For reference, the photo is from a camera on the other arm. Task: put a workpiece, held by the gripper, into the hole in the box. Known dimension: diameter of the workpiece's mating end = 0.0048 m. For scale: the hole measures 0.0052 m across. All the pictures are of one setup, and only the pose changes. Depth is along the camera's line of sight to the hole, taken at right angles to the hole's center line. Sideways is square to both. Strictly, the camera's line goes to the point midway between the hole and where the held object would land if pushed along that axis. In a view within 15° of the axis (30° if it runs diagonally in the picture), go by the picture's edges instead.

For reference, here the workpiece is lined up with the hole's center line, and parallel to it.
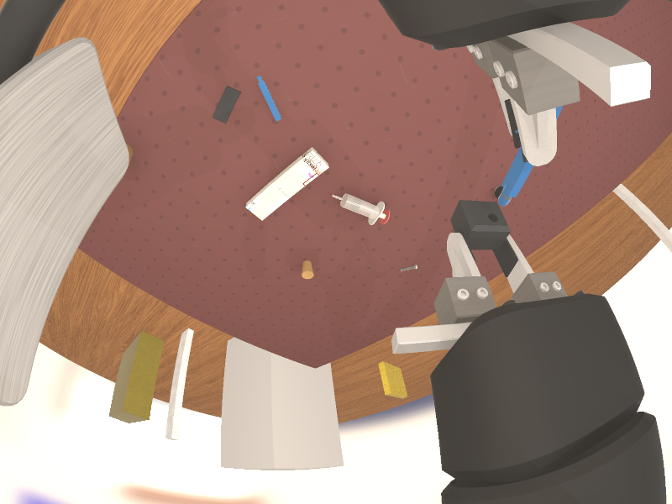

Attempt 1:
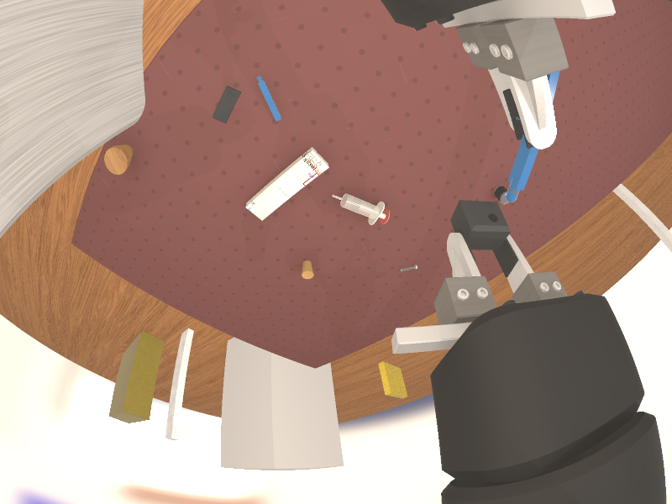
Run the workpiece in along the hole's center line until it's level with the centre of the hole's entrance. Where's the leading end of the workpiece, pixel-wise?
(498, 218)

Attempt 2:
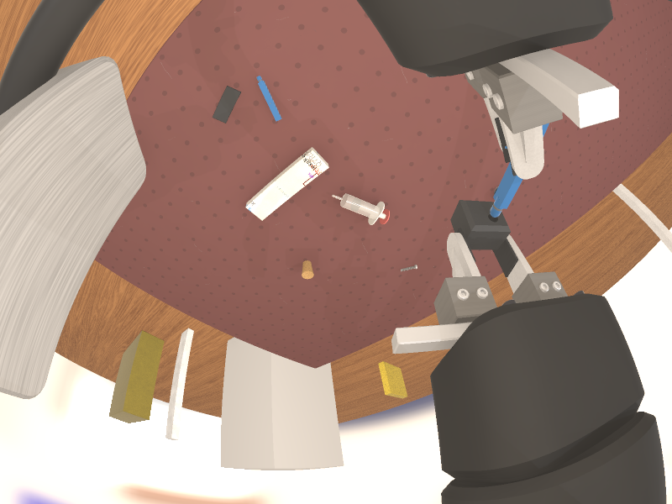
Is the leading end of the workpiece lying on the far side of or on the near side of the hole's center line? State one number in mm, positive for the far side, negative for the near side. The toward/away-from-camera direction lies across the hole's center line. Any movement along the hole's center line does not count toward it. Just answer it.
0.9
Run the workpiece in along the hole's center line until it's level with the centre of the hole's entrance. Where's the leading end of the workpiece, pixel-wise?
(492, 215)

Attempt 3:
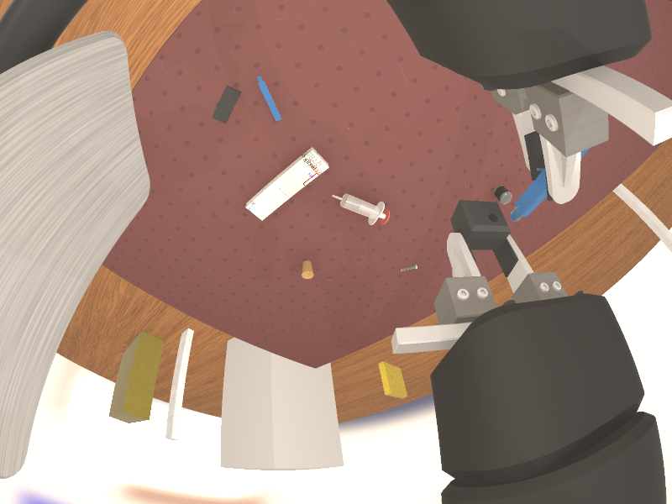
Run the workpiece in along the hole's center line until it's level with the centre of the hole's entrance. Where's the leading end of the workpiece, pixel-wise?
(512, 219)

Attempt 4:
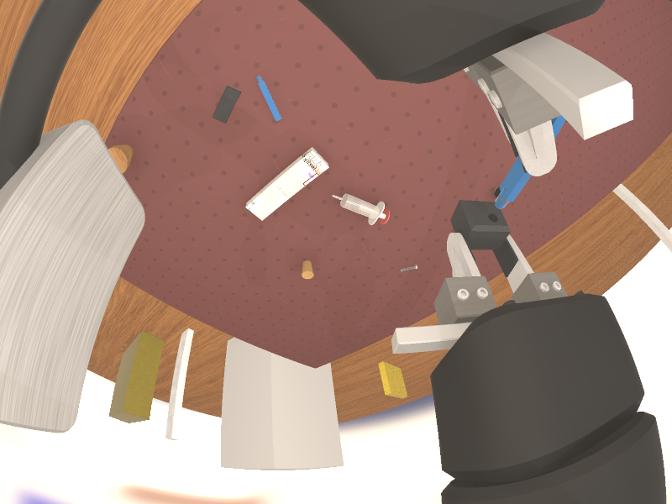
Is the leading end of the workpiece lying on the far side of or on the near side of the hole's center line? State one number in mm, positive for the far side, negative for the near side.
-2.1
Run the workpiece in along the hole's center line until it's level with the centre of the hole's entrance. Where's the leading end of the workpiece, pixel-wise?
(490, 219)

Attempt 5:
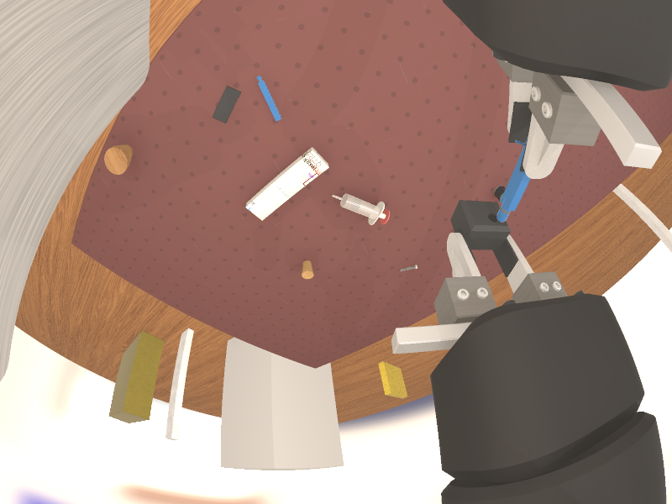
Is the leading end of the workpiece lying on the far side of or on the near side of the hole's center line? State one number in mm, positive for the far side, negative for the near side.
-1.2
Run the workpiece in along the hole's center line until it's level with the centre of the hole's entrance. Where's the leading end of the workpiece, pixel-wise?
(498, 223)

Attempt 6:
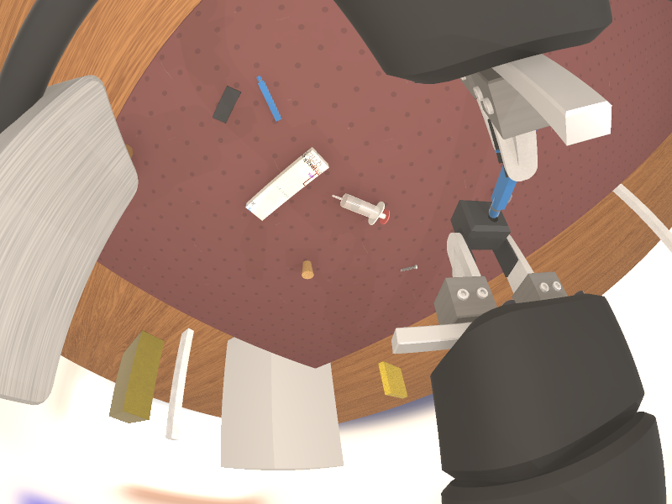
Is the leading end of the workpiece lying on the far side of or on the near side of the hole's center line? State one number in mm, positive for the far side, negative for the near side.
0.9
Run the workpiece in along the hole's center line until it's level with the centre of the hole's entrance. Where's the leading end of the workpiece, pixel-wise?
(492, 215)

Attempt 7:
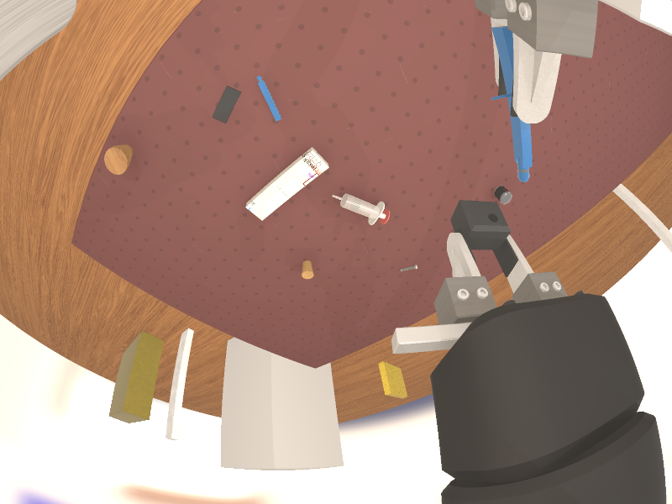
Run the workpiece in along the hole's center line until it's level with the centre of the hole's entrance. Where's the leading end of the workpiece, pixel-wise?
(499, 220)
